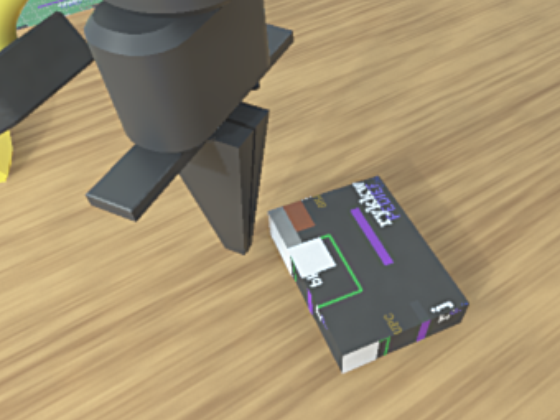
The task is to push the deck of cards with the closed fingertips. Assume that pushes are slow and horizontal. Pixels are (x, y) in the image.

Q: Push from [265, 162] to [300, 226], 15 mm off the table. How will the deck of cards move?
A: It slides, and turns counterclockwise by about 10° (seen from above).
